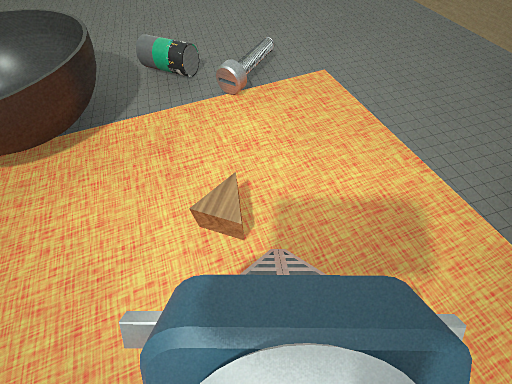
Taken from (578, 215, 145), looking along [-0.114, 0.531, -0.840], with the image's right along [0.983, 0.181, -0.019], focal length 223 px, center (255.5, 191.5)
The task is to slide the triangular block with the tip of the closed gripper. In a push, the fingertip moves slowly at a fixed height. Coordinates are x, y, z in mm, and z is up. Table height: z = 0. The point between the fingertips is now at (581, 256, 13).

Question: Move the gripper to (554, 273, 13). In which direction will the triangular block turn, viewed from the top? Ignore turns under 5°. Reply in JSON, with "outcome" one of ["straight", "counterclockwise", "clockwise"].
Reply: {"outcome": "clockwise"}

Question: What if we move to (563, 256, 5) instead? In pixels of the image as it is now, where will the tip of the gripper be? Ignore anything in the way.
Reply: (249, 253)

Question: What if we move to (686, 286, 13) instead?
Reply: (454, 237)

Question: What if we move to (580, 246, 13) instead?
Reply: (274, 273)
